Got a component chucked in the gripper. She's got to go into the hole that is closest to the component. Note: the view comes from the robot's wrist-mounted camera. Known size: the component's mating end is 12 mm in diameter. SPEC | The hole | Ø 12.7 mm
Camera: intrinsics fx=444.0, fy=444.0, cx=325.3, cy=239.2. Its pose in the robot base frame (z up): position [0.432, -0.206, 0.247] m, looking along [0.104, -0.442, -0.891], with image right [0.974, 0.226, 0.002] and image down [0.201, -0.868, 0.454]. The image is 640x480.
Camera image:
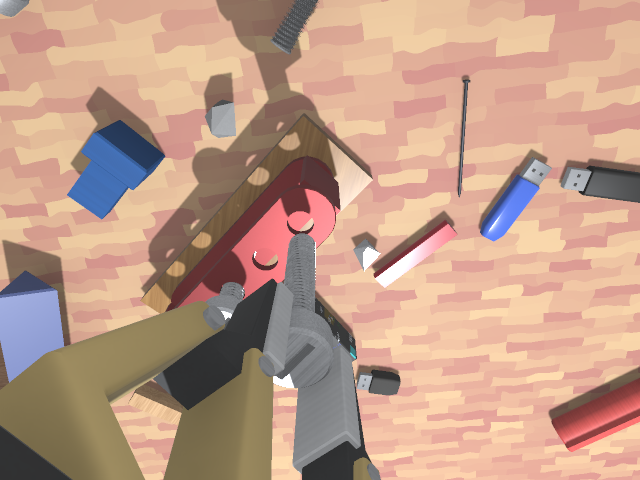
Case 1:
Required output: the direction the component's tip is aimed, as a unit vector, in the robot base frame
[-0.01, -0.02, -1.00]
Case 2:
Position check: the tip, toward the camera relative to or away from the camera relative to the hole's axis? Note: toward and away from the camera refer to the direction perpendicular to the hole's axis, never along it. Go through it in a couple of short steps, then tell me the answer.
Tip at (302, 244), hole at (300, 223)
Gap along the axis ≈ 16.6 mm
Pushed straight in, it lands at (303, 228)
Its miss has a component of 4.5 px away from the camera
Scale that way ≈ 1.93 px/mm
Offset = 4.5 / 1.93 = 2.3 mm
So: away
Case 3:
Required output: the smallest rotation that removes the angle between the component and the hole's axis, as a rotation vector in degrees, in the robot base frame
[1, -1, 0]
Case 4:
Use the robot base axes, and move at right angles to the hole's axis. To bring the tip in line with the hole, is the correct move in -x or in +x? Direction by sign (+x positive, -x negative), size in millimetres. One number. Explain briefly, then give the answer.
Move right ≈ -1.9 mm, along [0.99, 0.11, 0.00]
Move away from the camera ≈ -2.3 mm, along [0.11, -0.99, 0.00]
x: -1.9 × 0.99 + -2.3 × 0.11 = -2.1 mm
So: -2.1
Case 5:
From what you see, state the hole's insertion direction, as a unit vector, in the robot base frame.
[0.00, 0.00, -1.00]
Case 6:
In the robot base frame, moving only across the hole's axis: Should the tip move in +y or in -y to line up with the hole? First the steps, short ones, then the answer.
Move right ≈ -1.9 mm, along [0.99, 0.11, 0.00]
Move away from the camera ≈ -2.3 mm, along [0.11, -0.99, 0.00]
y: -1.9 × 0.11 + -2.3 × -0.99 = 2.1 mm
So: +y
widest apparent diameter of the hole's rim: 27 px
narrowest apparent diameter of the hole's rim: 24 px
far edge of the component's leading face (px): (301, 256)
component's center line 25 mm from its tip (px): (300, 274)
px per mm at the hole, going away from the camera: 1.9
